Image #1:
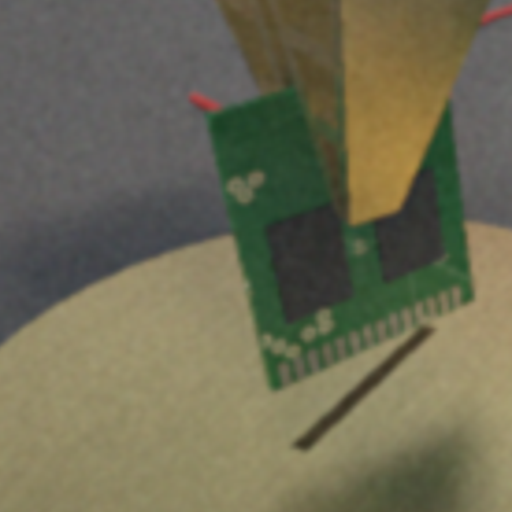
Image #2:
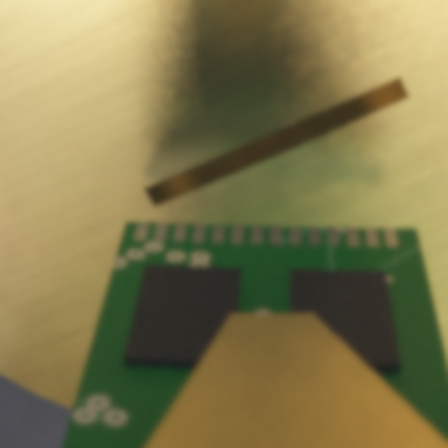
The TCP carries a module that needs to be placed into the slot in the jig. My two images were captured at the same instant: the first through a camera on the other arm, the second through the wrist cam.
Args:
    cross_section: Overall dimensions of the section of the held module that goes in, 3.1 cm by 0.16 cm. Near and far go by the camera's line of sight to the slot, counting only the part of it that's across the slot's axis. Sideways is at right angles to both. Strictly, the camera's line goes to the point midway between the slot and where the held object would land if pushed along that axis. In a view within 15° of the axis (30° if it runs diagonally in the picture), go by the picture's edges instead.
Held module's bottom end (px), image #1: (377, 342)
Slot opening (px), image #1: (369, 383)
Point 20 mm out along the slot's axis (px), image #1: (359, 269)
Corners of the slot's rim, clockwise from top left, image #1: (289, 446), (422, 324), (438, 328), (307, 452)
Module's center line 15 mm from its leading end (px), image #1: (362, 253)
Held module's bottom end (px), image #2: (271, 231)
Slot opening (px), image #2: (274, 144)
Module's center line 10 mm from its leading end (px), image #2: (270, 283)
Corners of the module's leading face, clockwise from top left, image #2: (126, 220), (416, 226), (415, 239), (126, 232)
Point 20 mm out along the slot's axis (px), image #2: (284, 243)
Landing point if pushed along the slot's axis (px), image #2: (267, 181)
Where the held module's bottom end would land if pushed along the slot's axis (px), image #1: (382, 400)

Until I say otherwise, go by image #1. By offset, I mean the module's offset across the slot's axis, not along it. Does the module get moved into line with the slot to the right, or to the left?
left

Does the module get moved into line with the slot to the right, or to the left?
left

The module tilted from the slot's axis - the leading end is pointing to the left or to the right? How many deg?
Right, 4 degrees

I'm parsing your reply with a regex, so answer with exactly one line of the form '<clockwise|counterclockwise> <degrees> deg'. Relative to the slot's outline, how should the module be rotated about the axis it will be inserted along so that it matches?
counterclockwise 26 deg

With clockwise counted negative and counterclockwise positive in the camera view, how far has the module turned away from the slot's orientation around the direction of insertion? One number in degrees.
-26°

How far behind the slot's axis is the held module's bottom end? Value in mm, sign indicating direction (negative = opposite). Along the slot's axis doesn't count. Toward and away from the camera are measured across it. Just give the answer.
-4.7
